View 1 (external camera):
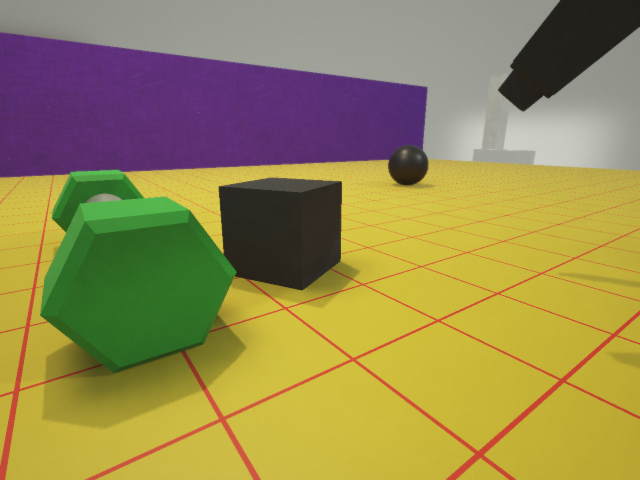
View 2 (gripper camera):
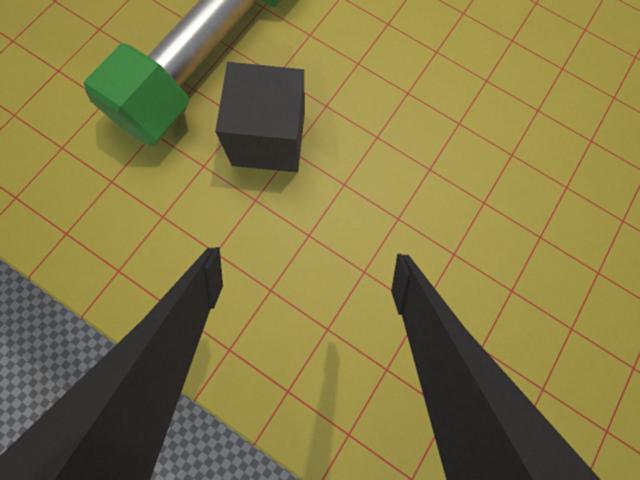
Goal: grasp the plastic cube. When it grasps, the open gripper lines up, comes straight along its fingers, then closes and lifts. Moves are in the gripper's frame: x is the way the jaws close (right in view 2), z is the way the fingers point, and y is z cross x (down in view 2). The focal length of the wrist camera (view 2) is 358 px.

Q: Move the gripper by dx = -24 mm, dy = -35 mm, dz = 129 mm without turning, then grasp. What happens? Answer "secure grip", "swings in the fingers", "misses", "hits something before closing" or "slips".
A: secure grip

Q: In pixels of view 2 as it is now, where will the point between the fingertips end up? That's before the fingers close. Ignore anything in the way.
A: [277, 119]

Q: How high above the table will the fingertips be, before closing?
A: 8 mm

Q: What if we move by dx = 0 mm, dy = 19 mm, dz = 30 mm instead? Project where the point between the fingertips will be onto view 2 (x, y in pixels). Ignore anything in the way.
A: [308, 269]

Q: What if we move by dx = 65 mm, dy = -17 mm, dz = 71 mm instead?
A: [430, 177]
